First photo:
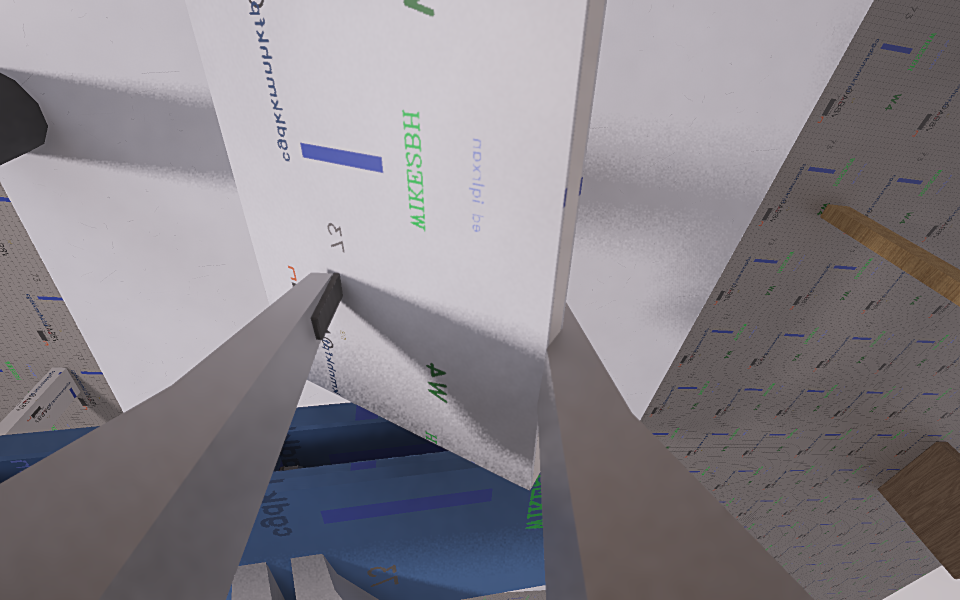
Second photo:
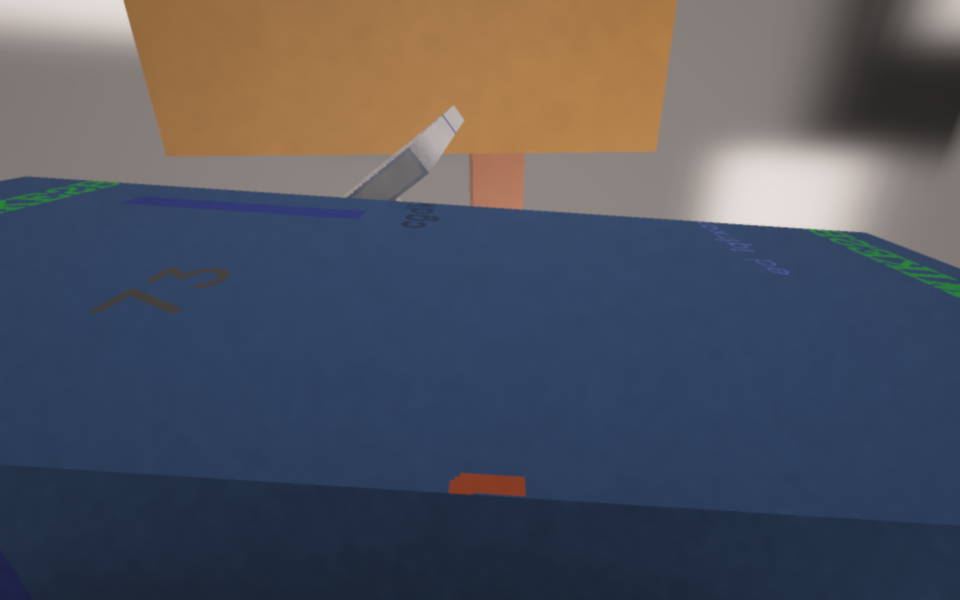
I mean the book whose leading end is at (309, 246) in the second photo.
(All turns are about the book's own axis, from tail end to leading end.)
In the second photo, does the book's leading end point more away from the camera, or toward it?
toward
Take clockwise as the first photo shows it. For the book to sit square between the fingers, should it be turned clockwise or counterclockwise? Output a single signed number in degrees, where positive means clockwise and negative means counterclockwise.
-28
